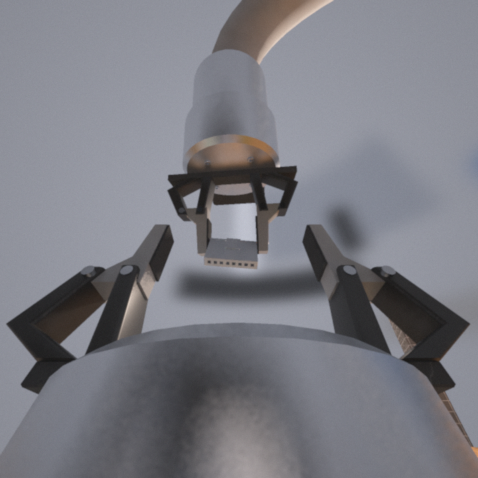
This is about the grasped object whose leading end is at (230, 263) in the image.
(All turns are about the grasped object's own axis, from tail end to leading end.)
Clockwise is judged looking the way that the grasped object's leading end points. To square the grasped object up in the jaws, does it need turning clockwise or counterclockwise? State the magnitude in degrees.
8° clockwise

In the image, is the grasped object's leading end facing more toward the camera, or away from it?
toward
